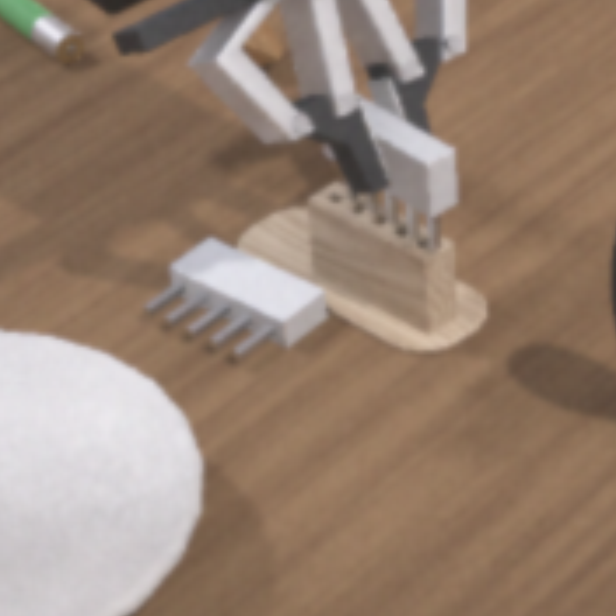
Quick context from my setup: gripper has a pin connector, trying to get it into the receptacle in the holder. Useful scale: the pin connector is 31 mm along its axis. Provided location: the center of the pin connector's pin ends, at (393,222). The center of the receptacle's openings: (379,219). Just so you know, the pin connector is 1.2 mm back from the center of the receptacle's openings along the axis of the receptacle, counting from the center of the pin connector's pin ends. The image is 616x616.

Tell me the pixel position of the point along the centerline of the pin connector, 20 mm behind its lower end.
(388,159)
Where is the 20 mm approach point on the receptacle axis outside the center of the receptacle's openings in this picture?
(375,155)
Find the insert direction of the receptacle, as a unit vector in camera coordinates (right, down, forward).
[0.05, 0.78, 0.63]
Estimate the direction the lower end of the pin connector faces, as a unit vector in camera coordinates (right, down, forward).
[0.07, 0.76, 0.64]
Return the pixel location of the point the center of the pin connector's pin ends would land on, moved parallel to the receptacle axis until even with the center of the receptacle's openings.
(393,226)
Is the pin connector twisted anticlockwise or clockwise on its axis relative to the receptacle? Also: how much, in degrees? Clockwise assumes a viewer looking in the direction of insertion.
4 degrees clockwise
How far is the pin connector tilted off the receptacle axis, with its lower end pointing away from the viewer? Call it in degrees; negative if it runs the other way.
1
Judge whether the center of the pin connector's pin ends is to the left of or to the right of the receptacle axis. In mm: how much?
4 mm right
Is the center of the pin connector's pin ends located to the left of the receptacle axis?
No
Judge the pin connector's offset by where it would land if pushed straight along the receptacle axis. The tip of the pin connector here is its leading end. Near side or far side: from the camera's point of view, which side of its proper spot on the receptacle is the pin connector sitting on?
Near side
